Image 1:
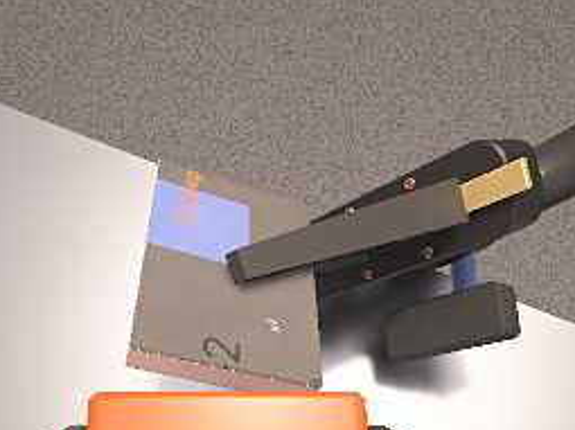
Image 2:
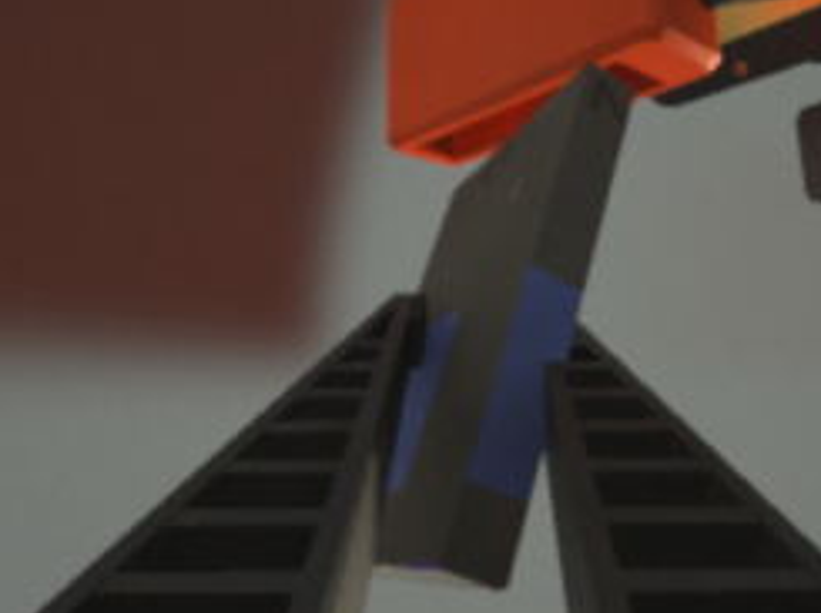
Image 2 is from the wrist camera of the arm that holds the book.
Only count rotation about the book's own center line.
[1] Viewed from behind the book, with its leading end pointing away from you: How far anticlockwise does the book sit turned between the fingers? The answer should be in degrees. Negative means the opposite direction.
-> -27
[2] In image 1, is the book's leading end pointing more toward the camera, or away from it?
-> toward
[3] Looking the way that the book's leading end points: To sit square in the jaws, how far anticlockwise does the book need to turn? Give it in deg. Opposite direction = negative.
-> 27
